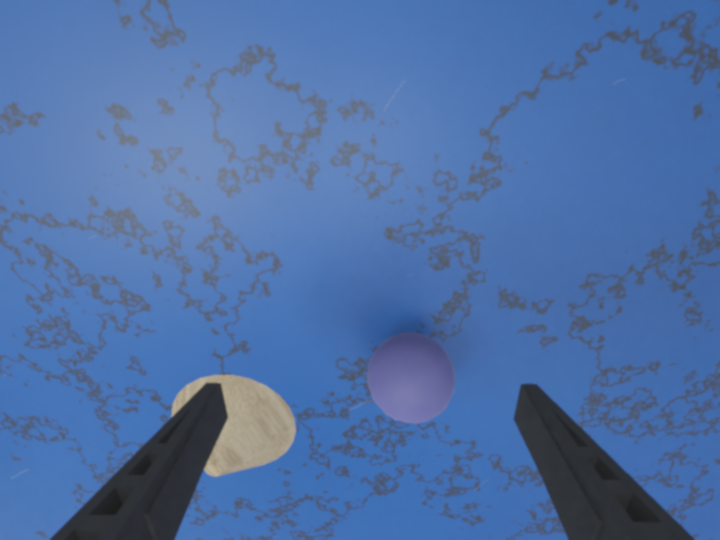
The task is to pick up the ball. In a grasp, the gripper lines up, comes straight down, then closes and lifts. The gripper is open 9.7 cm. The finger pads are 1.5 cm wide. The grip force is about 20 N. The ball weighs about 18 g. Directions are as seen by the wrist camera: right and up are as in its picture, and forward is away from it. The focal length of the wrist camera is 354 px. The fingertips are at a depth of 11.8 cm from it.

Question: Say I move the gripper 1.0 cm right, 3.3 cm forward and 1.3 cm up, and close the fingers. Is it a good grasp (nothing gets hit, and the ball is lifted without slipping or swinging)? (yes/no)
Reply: no

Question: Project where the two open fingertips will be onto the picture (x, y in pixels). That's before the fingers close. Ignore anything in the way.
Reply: (277, 342) and (506, 342)

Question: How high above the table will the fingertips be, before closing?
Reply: 2.1 cm
